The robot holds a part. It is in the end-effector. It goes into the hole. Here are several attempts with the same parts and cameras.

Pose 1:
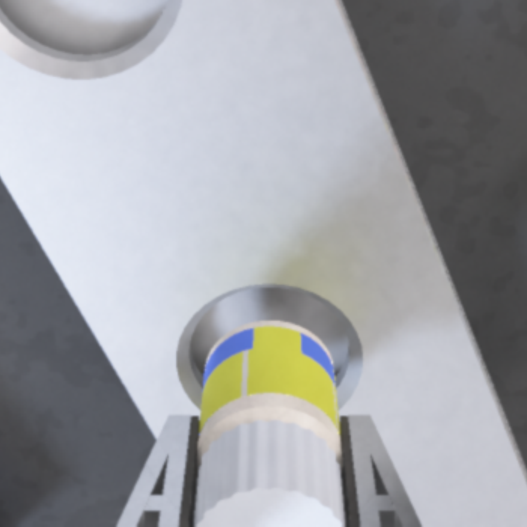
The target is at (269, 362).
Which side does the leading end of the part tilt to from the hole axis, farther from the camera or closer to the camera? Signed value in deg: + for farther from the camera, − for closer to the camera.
0
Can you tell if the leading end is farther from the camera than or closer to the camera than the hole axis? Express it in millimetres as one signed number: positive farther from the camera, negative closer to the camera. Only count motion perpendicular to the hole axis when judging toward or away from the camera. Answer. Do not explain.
0.0

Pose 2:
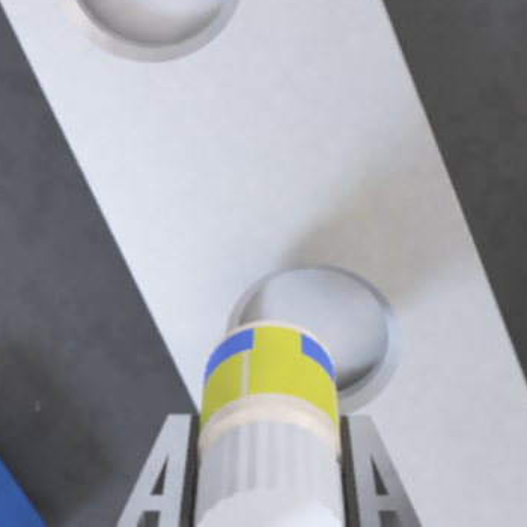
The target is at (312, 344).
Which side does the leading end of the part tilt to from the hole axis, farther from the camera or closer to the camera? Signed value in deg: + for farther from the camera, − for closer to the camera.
-8
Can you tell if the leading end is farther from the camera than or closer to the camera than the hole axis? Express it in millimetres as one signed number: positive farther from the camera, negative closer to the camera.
-1.6

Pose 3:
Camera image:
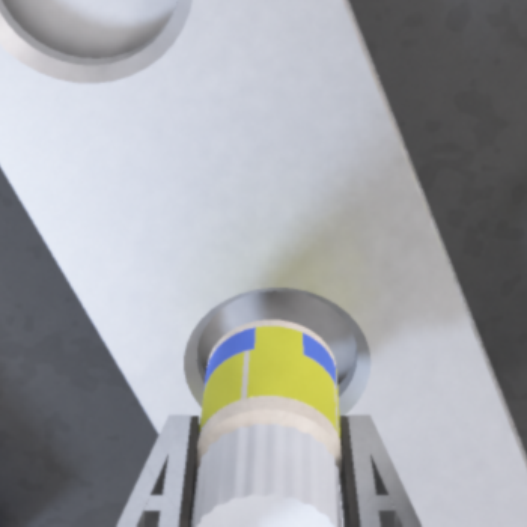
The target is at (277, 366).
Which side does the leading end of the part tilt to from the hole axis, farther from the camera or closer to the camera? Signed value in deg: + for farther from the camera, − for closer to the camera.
-2
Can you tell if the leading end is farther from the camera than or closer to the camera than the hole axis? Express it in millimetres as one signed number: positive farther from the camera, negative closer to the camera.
-1.0

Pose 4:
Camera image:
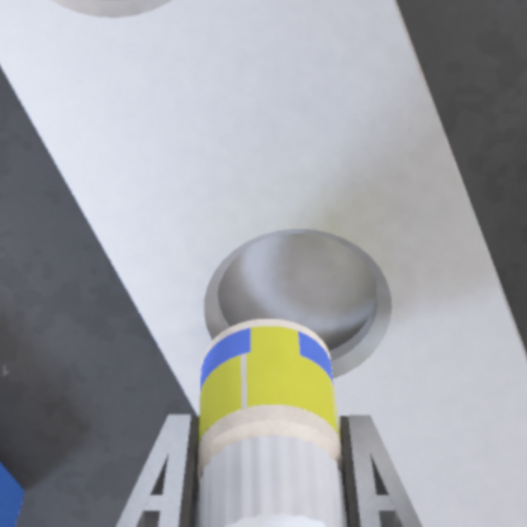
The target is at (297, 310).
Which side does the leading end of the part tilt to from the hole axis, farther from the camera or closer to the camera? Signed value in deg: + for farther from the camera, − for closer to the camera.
-8
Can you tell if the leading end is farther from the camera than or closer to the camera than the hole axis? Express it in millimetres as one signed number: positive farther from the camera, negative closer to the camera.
6.2

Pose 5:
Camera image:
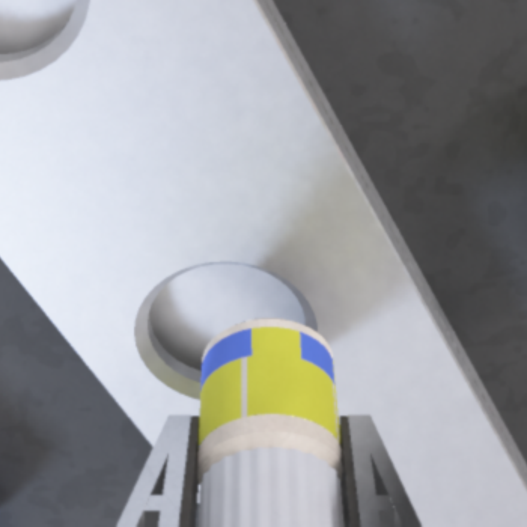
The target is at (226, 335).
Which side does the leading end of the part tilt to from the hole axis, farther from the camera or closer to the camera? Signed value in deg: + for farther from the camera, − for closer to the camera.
-9
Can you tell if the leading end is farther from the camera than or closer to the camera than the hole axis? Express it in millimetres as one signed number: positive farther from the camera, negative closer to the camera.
-1.6

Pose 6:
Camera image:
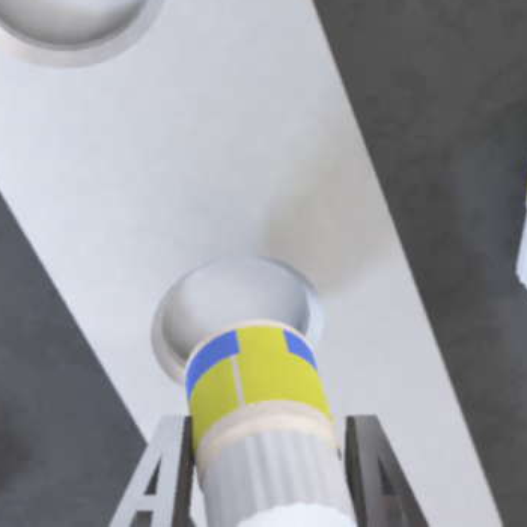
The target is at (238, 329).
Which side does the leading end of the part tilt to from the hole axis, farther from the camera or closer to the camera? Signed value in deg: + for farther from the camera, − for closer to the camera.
-5
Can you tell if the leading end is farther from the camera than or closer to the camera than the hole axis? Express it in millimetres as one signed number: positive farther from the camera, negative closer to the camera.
-3.3

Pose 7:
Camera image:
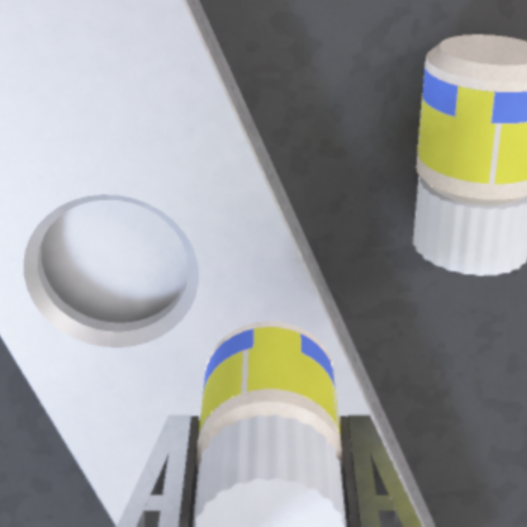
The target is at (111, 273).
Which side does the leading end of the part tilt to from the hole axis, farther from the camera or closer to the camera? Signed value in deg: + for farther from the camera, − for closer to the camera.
0
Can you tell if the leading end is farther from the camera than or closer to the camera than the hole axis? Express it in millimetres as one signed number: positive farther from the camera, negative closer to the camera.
4.7

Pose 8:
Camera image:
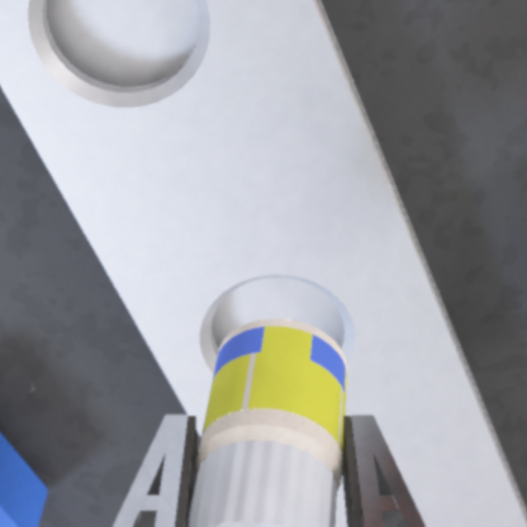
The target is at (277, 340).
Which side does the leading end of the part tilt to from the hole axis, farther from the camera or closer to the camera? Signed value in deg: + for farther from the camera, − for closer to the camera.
-10
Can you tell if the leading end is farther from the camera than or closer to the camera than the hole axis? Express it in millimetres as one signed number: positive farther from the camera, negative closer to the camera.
-18.2
